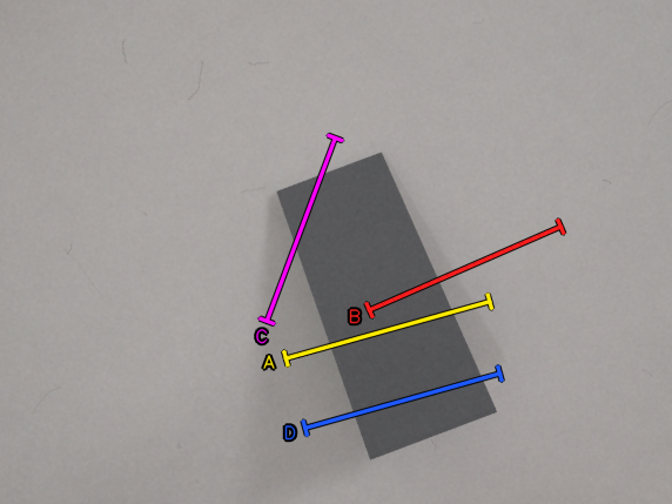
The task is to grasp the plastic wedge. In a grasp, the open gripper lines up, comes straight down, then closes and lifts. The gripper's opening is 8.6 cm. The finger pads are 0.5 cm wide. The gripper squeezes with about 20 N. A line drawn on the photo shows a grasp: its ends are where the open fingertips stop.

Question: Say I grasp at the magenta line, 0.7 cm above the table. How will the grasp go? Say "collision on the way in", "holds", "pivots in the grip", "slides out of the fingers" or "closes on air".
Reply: slides out of the fingers
